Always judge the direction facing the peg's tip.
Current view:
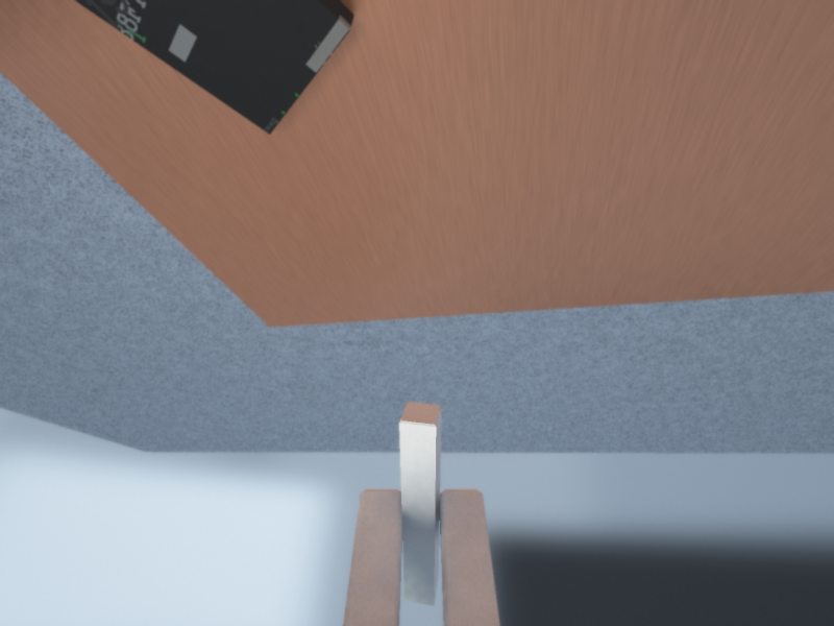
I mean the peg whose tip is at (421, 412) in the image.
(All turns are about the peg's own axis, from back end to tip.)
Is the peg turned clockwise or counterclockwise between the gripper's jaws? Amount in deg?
Clockwise, 11 degrees

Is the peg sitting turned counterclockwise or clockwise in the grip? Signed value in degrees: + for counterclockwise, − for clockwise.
-11
